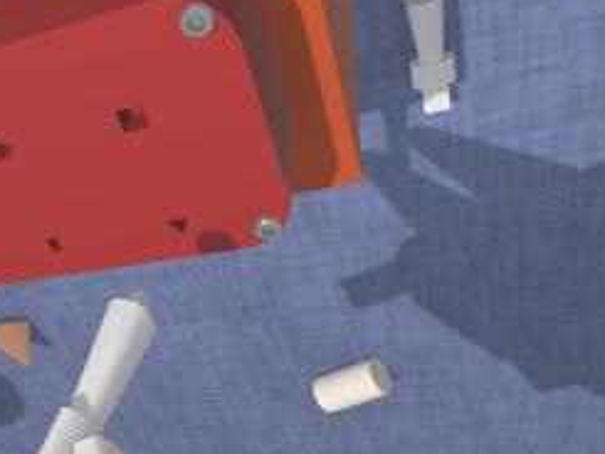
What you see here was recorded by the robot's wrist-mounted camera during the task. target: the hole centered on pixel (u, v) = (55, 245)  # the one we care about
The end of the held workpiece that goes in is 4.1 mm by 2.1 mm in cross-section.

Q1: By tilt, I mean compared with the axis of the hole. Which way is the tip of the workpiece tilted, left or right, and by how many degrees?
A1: Right, 12 degrees

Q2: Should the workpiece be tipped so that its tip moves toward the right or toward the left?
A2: Its tip should move toward the left.

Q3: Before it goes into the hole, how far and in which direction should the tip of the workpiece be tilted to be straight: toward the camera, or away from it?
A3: 9° away from the camera

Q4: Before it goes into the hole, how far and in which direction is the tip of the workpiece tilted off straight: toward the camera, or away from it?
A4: 9° toward the camera

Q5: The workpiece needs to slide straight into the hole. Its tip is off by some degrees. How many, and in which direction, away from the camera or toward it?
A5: 9 degrees, toward the camera.

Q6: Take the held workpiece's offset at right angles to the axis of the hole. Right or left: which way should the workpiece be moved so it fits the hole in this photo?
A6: left

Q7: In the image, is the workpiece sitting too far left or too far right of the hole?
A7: Right

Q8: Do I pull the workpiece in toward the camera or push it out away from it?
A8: Push it out away from the camera, 22.2 mm.
